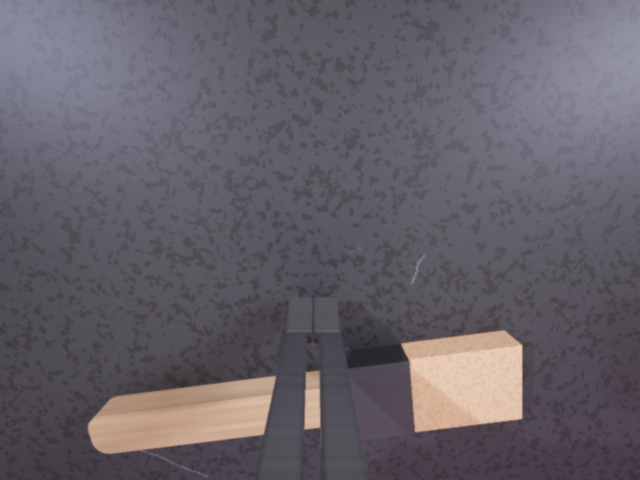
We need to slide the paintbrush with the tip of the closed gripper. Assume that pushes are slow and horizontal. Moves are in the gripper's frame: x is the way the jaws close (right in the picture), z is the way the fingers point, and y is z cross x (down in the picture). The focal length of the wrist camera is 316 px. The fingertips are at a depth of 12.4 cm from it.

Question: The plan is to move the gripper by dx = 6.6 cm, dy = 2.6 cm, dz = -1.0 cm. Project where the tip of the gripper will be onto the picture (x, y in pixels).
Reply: (472, 366)

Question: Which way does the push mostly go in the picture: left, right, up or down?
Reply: right

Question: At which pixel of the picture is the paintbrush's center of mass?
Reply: (334, 396)

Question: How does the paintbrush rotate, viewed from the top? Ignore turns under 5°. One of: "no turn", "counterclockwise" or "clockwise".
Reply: clockwise

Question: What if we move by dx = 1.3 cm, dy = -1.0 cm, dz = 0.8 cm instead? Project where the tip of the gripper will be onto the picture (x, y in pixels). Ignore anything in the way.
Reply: (345, 271)
